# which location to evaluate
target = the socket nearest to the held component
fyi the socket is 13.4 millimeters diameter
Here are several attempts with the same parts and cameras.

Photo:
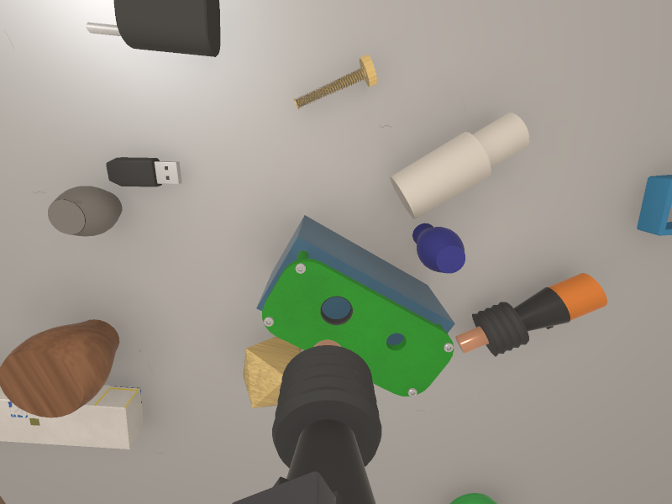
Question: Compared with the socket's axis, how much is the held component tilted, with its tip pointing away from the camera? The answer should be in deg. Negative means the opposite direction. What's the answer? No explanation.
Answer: 0.0
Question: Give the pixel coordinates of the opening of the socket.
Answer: (336, 310)
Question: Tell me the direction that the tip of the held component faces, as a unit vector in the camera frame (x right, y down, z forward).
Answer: [-0.02, -0.31, 0.95]

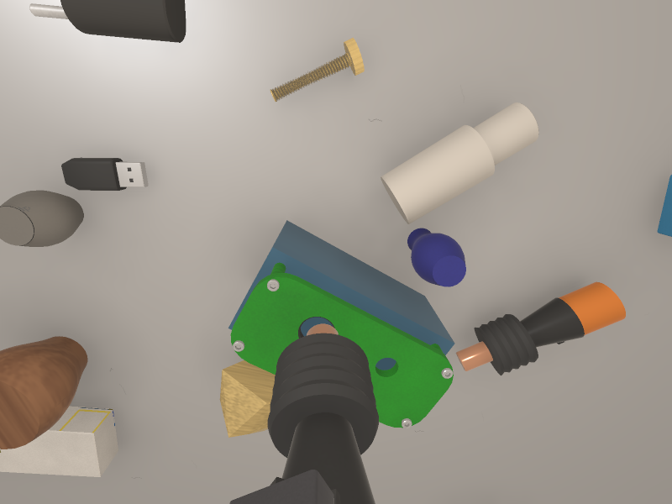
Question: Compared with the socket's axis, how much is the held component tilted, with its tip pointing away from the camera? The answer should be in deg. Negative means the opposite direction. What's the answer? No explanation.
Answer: -5.9
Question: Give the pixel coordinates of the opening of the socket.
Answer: (316, 333)
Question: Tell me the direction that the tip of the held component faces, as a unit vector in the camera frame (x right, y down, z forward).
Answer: [-0.05, -0.41, 0.91]

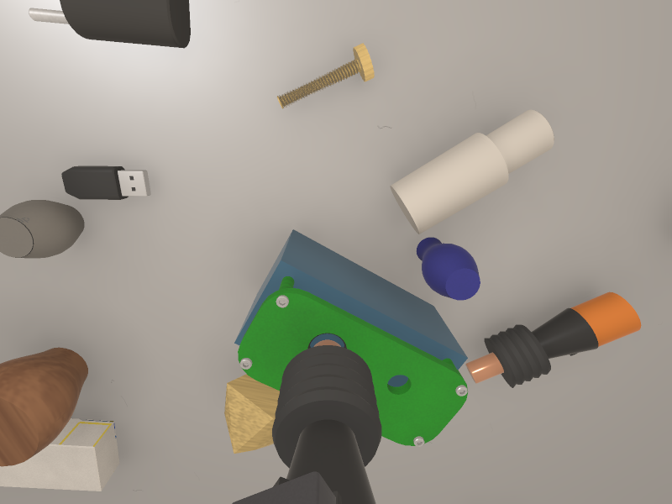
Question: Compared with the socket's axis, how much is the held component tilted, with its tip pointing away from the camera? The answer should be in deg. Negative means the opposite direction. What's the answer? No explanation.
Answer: 0.0
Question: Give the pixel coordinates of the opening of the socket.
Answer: (327, 350)
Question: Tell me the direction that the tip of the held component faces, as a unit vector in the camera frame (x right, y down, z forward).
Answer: [-0.02, -0.31, 0.95]

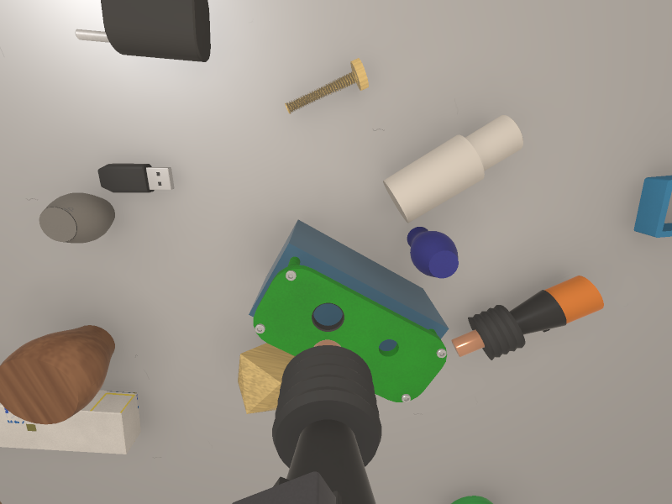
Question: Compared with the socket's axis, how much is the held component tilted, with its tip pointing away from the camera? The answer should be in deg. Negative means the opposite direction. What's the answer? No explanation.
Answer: 0.2
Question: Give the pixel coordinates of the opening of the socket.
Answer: (328, 317)
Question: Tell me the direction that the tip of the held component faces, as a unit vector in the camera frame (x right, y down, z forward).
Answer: [-0.02, -0.31, 0.95]

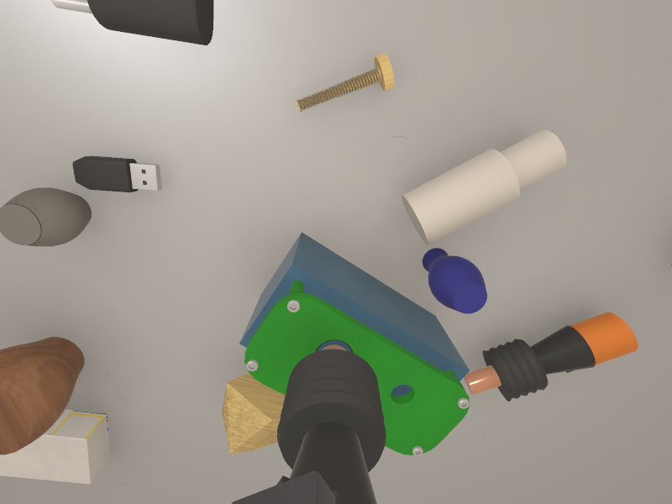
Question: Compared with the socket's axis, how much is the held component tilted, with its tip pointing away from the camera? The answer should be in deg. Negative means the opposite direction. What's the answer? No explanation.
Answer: 1.8
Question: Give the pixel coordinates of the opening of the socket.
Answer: (334, 356)
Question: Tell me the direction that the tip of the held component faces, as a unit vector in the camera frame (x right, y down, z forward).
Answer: [0.01, -0.28, 0.96]

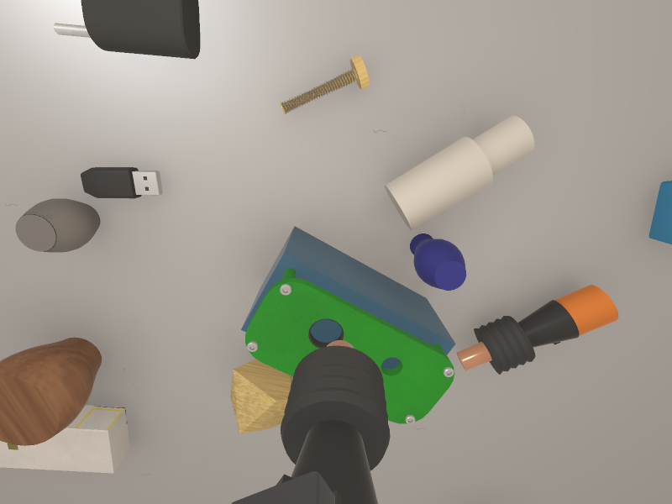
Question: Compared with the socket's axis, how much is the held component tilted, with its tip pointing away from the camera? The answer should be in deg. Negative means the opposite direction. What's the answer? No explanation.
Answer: 0.0
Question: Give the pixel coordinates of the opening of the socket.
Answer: (326, 334)
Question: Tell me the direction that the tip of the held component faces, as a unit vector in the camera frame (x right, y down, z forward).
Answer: [0.05, -0.31, 0.95]

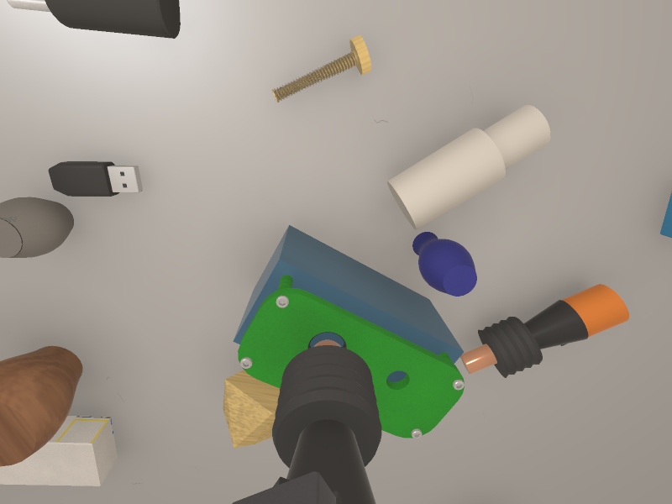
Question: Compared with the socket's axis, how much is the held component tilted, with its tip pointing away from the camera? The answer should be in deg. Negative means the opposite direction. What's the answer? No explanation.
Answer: 2.3
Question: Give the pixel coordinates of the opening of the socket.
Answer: (327, 348)
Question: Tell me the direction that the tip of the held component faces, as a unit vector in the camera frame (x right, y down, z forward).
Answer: [-0.02, -0.31, 0.95]

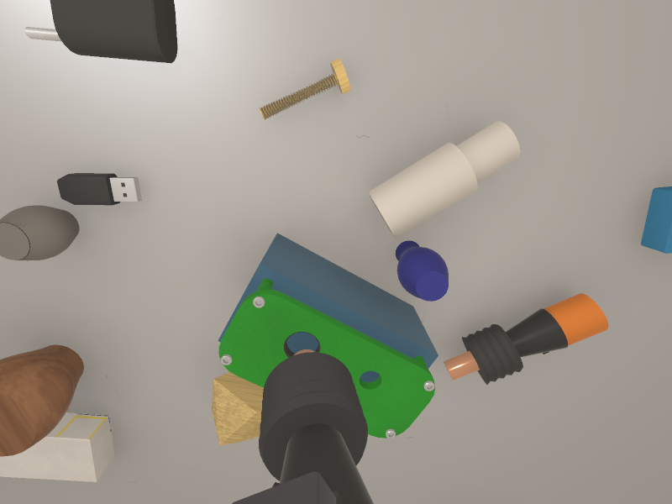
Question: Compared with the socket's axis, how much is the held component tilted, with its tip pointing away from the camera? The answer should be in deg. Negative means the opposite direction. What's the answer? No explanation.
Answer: 4.6
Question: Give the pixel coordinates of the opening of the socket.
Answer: (302, 347)
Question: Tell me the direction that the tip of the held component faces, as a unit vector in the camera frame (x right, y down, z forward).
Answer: [-0.15, -0.25, 0.96]
